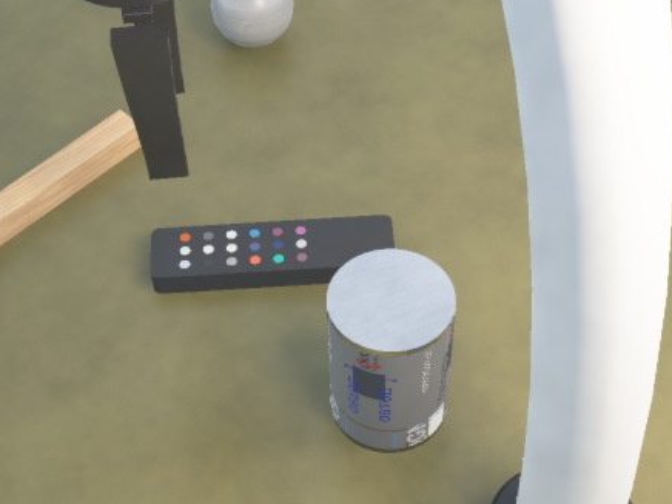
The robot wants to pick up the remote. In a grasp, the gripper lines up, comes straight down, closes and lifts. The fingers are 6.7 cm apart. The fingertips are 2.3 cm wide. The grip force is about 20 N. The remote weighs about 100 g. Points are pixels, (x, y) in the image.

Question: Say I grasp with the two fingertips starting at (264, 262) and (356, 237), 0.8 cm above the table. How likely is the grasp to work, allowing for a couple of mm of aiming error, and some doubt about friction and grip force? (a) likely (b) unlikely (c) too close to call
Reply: b
